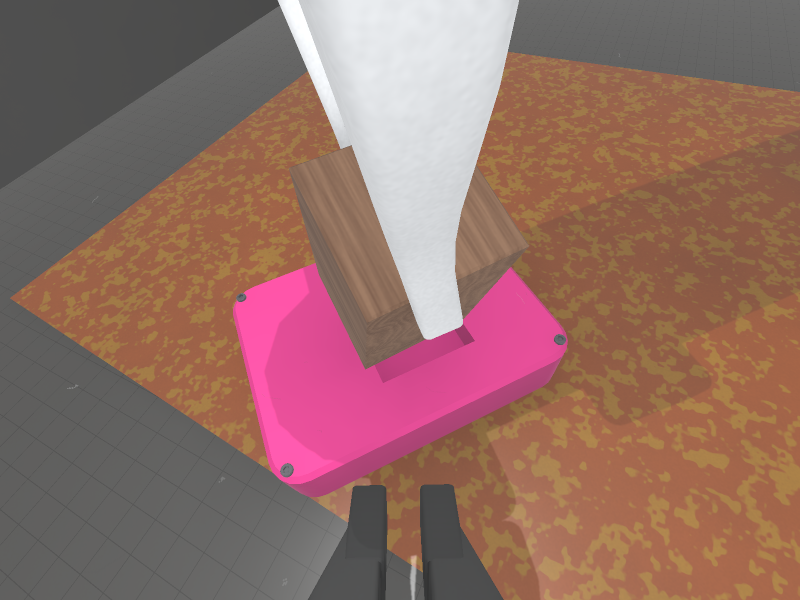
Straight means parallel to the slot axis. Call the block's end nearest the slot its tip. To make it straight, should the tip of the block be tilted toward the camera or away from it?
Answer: The tip should be tilted 18.8° toward the camera.

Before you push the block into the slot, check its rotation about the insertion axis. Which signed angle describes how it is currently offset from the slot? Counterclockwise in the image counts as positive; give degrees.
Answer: +3.0°

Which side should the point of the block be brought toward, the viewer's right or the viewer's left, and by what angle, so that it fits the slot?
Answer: The viewer's right, 7.4°

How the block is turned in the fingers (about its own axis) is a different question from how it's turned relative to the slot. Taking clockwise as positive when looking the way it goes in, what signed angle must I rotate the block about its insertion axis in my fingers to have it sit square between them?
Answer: 9.0°

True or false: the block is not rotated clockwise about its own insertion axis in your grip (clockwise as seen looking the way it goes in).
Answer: True

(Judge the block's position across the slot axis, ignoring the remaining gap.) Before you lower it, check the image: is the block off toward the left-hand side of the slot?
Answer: Yes

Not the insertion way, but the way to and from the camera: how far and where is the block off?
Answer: 1.4 mm too close to the camera
